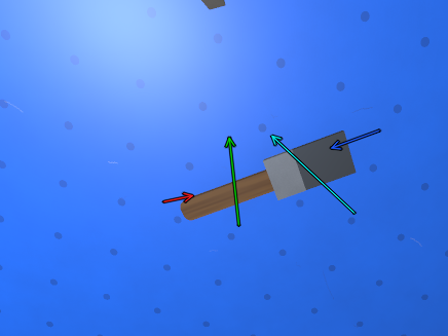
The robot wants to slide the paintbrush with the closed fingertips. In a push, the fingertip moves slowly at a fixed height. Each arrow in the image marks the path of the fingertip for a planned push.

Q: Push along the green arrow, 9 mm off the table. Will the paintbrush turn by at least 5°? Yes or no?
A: Yes

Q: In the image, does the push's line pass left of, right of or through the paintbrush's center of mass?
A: Left of it

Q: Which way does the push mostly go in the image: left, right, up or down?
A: up

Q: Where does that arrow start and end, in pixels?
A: From (238, 225) to (229, 138)
